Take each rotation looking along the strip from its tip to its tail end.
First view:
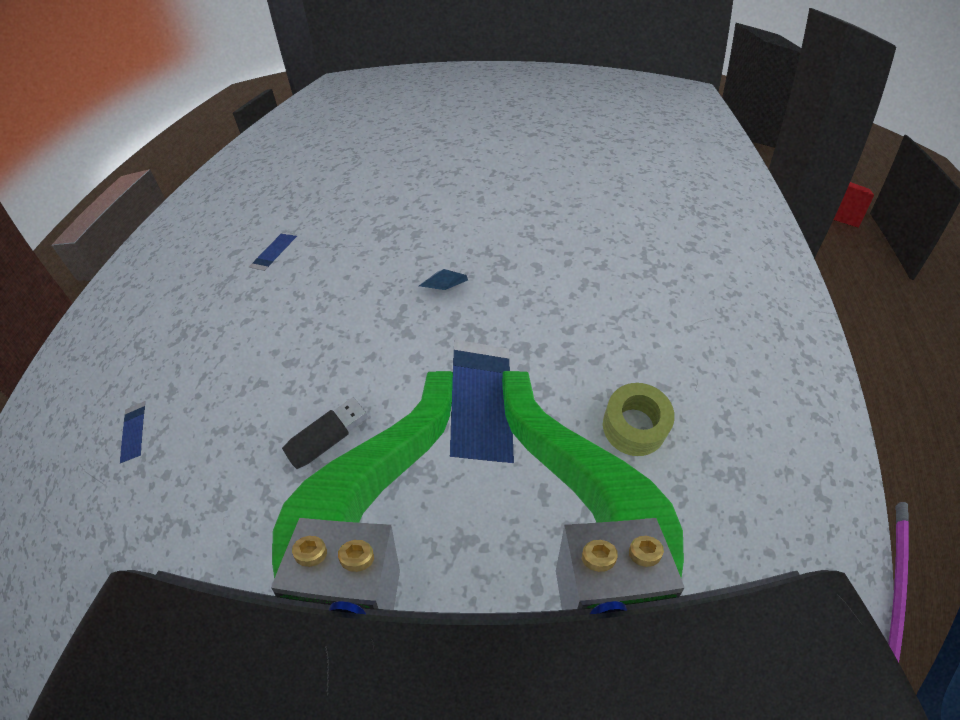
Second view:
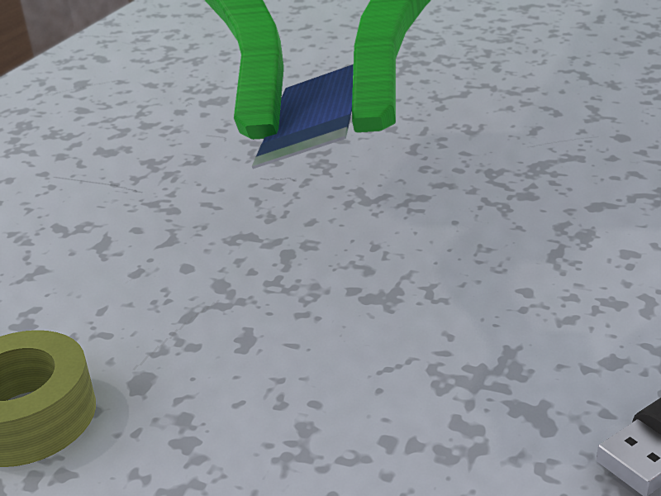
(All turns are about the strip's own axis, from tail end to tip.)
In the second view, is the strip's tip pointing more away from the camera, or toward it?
Toward
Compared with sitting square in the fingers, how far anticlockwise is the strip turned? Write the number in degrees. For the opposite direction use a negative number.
15
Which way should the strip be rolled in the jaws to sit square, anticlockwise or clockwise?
Clockwise
